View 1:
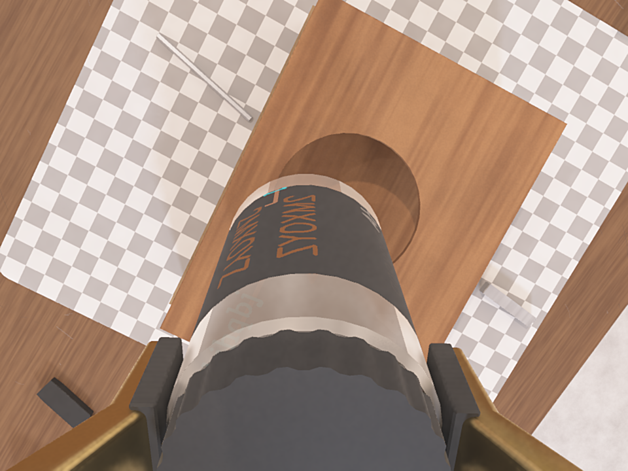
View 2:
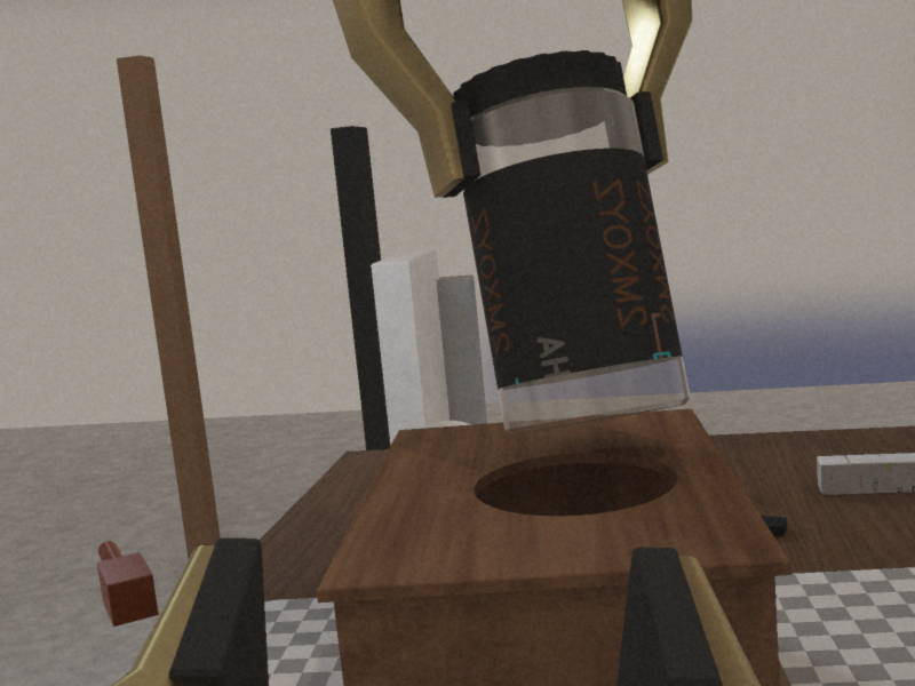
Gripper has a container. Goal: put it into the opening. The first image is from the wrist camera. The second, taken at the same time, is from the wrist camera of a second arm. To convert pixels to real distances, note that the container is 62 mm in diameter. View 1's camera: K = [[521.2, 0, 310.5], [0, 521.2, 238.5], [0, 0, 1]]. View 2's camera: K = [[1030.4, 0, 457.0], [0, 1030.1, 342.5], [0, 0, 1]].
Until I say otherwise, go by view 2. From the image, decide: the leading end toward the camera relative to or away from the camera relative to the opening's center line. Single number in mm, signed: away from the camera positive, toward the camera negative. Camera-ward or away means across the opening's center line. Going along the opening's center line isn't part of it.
21
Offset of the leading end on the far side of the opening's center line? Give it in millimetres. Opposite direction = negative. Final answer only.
21
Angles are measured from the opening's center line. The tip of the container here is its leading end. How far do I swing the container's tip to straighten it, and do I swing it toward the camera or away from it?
14°, away from the camera
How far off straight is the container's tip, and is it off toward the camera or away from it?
14°, toward the camera
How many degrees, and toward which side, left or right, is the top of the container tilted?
6 degrees, left
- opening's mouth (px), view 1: [346, 208]
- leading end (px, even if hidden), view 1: [305, 246]
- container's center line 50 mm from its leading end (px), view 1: [305, 311]
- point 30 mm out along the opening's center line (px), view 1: [354, 216]
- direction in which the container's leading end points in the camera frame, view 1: [-0.01, -0.40, 0.92]
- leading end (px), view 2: [597, 419]
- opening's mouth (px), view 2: [574, 481]
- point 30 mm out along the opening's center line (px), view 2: [567, 389]
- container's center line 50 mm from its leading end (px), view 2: [570, 273]
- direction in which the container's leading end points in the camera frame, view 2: [0.17, 0.98, -0.09]
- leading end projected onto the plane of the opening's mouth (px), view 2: [600, 461]
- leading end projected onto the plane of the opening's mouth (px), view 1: [305, 240]
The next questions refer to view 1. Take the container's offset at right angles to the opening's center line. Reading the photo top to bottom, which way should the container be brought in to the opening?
Toward the top
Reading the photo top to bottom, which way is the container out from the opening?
Toward the bottom
